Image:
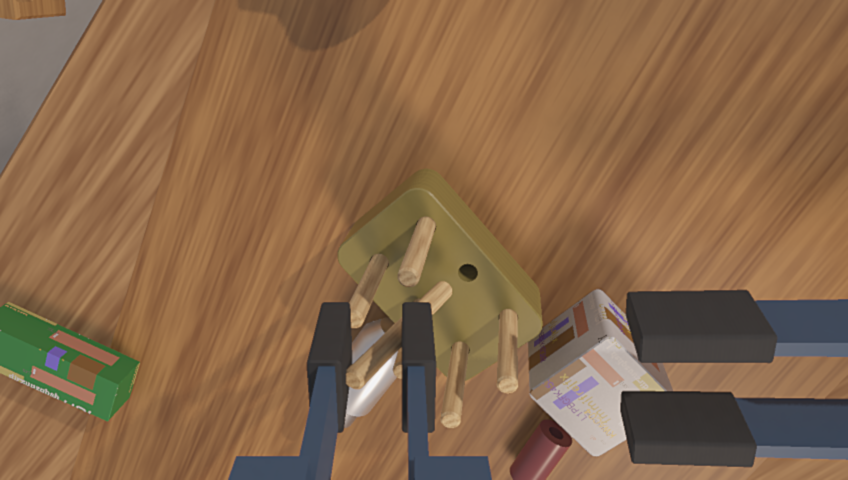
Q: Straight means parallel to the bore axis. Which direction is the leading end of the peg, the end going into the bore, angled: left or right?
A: right

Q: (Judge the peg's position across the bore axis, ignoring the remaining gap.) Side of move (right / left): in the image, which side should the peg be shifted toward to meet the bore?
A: Right

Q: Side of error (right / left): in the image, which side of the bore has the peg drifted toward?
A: Left

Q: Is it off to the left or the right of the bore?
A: left

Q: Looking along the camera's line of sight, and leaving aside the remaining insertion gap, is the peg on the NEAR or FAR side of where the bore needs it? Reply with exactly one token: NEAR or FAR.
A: FAR

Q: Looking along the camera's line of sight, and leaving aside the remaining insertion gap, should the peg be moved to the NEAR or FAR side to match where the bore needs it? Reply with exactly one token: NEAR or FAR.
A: NEAR
